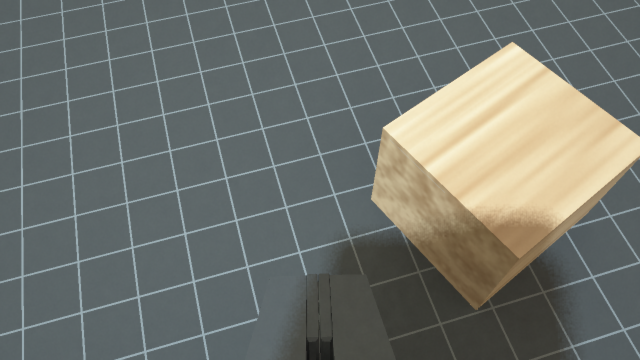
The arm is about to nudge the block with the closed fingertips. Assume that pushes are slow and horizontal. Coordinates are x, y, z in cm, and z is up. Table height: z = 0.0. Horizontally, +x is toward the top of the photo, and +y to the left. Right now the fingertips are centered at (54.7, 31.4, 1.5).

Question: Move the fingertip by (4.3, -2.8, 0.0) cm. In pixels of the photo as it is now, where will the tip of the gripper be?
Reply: (435, 132)

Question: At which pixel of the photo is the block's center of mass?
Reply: (494, 175)

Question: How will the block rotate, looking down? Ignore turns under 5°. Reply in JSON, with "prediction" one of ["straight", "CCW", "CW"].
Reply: {"prediction": "CW"}
